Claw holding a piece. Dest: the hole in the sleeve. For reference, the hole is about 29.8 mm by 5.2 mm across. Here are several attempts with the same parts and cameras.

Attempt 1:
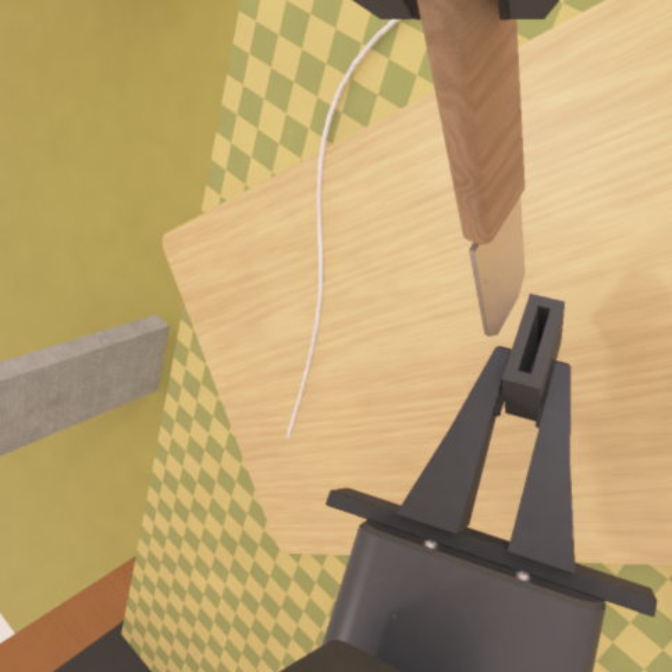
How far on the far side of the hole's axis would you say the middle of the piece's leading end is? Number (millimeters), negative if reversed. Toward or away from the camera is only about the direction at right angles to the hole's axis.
-9

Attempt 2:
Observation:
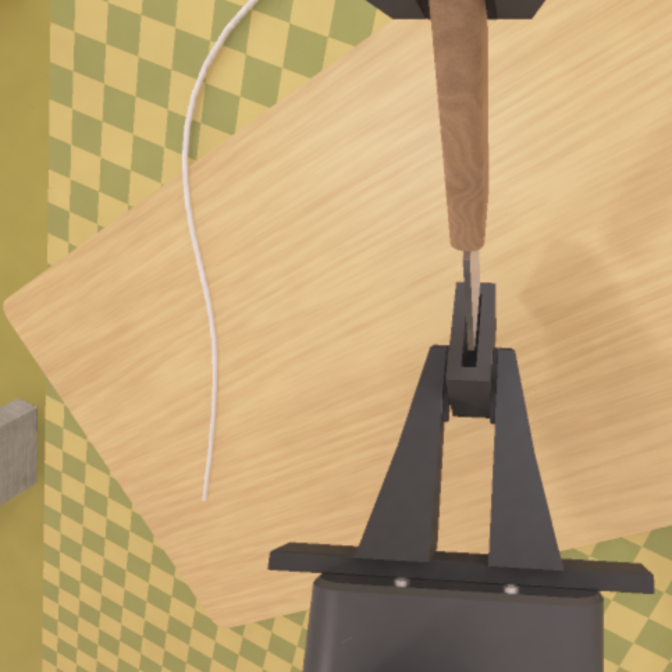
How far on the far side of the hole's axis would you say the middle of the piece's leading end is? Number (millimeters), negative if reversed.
-6

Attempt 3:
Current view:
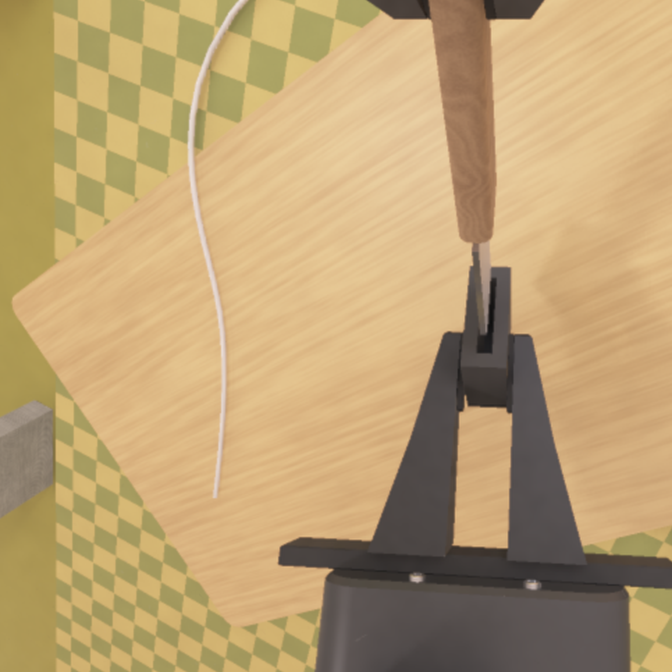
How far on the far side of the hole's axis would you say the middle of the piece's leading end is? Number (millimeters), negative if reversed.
0

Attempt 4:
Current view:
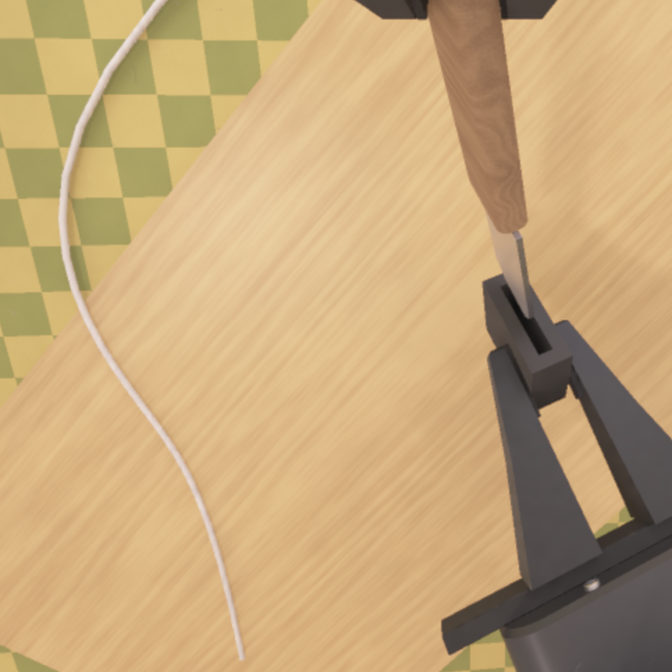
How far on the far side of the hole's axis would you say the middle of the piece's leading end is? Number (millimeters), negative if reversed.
6

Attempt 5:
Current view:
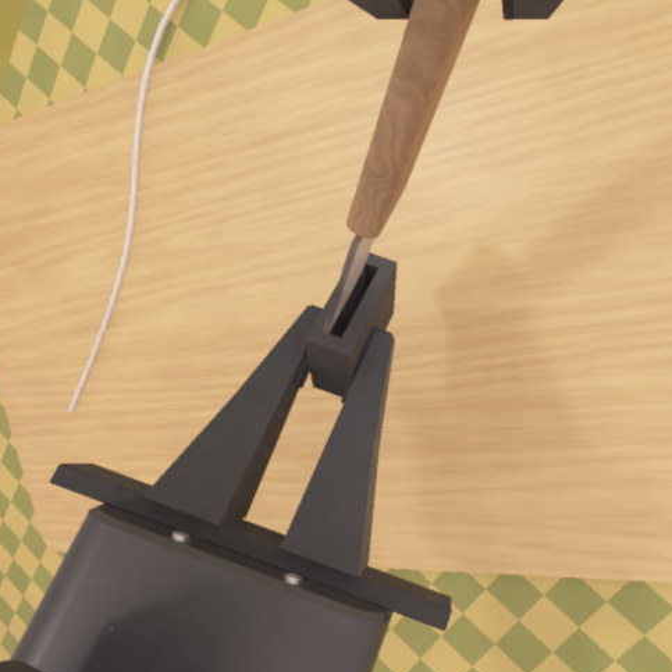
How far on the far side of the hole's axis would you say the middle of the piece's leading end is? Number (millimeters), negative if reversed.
-6

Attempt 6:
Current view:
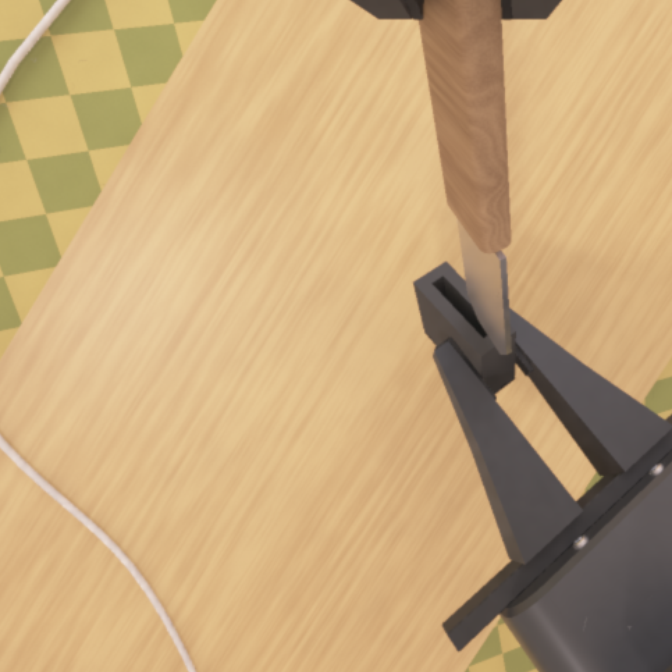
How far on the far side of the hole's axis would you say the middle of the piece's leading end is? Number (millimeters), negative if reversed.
-15

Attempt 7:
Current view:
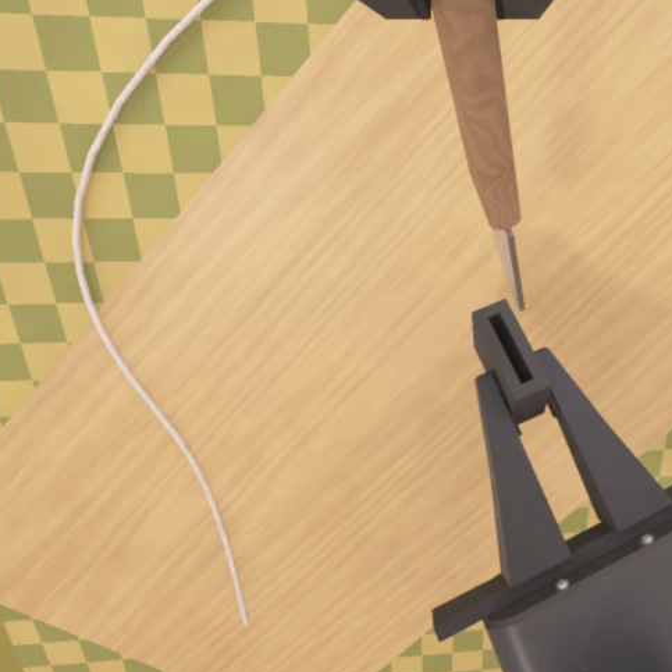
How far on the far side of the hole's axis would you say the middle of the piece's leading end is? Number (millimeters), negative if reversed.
9

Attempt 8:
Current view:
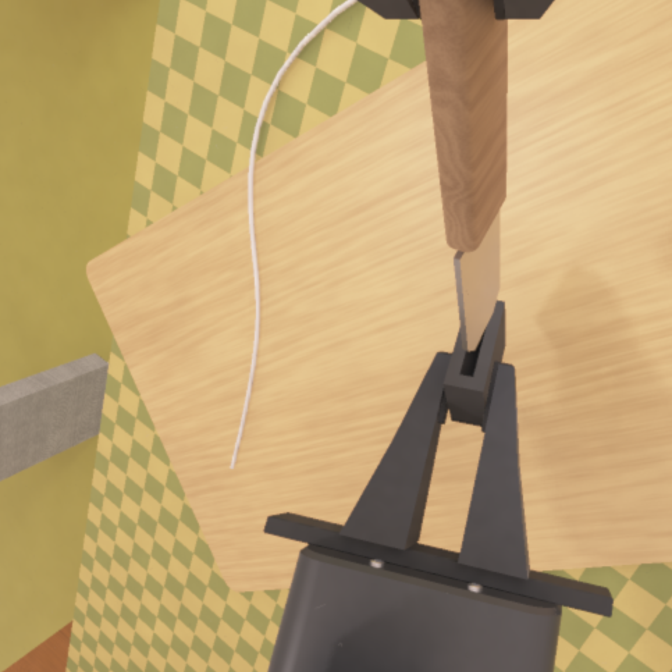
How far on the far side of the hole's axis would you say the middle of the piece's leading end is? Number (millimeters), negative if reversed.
-12
